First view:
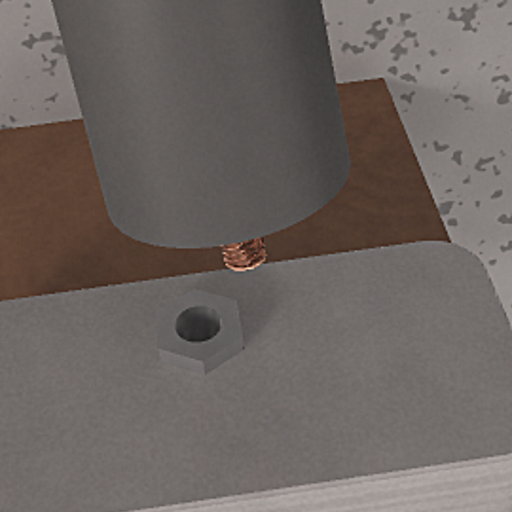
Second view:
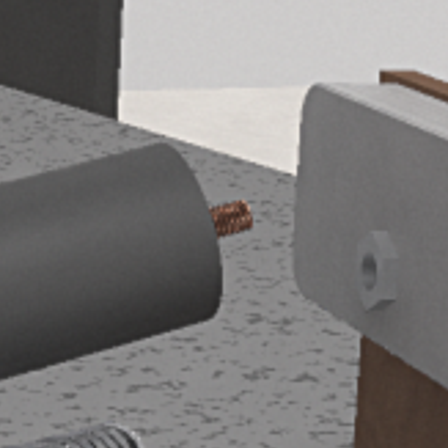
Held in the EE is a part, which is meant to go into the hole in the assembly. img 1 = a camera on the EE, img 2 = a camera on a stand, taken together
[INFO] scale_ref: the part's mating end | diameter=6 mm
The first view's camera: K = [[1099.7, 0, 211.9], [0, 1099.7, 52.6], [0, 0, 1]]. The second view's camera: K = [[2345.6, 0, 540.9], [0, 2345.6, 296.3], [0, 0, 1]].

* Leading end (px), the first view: [245, 259]
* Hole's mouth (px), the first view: [198, 323]
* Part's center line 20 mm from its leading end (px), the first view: [217, 131]
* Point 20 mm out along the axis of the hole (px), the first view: [185, 230]
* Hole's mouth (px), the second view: [369, 271]
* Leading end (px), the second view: [246, 214]
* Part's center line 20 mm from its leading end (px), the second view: [144, 242]
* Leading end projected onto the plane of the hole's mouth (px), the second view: [356, 214]
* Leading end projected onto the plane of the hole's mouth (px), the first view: [256, 362]
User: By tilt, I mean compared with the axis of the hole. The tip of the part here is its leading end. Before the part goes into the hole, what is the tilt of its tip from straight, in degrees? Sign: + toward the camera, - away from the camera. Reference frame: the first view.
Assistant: +13°
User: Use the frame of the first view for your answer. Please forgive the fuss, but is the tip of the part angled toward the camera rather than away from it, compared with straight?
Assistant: Yes
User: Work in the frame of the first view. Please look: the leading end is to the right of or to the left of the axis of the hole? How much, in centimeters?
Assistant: Right, 0.80 cm
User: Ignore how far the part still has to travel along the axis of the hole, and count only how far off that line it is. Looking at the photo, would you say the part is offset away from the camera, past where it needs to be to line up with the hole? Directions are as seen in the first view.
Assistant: No
